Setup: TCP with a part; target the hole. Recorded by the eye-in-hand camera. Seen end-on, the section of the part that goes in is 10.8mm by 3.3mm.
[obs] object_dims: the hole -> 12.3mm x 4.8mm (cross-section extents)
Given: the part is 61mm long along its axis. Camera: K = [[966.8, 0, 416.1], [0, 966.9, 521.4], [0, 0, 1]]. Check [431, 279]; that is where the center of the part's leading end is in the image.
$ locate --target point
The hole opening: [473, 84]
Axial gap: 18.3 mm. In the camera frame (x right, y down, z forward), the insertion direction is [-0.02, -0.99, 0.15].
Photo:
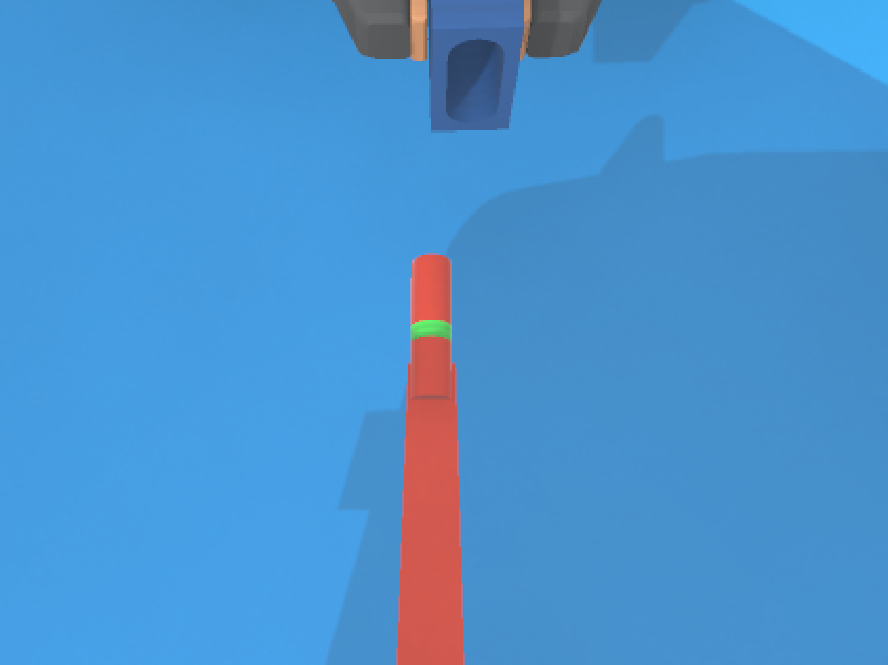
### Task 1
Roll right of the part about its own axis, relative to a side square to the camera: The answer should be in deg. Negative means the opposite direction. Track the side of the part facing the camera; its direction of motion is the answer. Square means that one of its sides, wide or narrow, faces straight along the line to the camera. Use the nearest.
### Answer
0
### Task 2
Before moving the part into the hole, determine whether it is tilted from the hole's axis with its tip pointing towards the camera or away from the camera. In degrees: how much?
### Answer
0°
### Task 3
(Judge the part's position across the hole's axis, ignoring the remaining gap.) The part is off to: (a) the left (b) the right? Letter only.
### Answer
a
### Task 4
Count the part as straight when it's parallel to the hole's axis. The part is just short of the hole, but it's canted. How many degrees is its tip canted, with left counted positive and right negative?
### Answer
-2°
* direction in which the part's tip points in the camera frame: [0.01, -0.99, 0.16]
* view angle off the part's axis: 67°
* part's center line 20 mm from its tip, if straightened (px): [438, 510]
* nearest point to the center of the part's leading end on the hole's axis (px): [480, 279]
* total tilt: 2°
